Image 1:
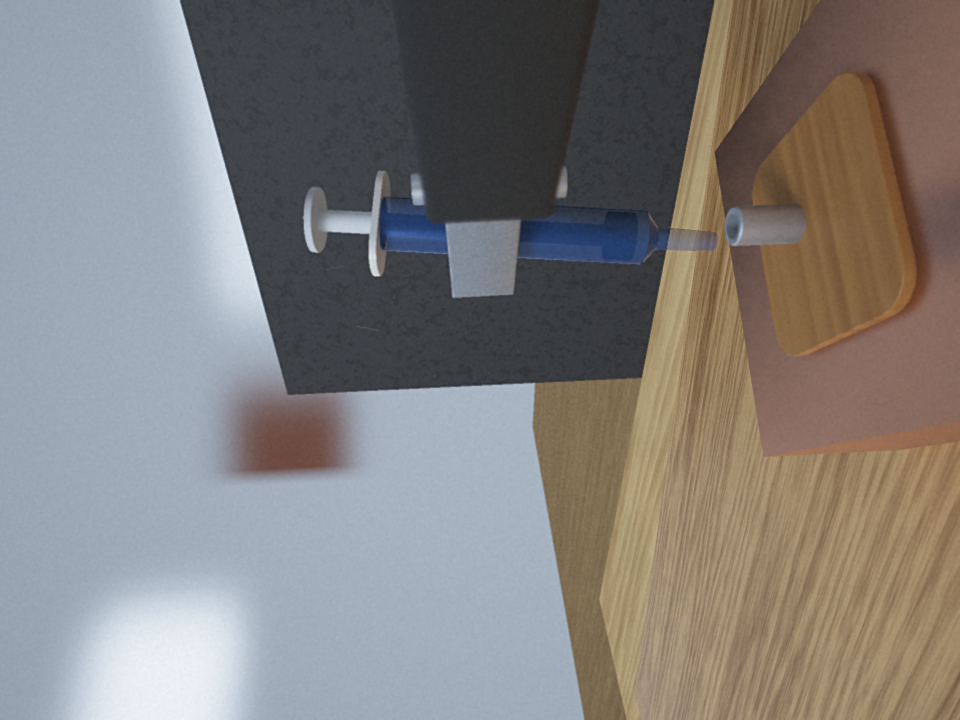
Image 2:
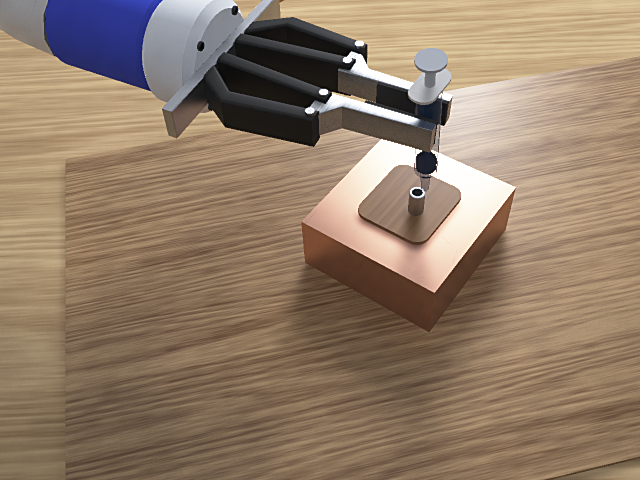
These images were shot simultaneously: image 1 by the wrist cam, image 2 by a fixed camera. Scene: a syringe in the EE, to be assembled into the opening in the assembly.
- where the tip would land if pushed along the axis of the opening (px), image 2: (424,192)
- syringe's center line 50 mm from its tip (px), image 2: (427,126)
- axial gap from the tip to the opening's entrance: 3.2 mm
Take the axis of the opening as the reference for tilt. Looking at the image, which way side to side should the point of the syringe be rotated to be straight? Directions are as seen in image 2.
Left
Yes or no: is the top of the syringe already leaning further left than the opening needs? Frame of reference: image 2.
yes
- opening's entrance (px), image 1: (732,226)
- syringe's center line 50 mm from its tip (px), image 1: (499,229)
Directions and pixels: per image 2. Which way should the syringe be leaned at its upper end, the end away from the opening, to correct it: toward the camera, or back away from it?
Back away from it
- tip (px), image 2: (424,188)
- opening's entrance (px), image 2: (417,192)
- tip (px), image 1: (714,241)
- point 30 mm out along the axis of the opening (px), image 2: (420,152)
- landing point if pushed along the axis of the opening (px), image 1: (727,240)
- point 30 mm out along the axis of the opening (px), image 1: (602,231)
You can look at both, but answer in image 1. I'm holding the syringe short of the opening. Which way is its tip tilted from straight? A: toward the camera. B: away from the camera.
A
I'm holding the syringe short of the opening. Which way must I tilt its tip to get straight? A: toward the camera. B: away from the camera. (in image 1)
B
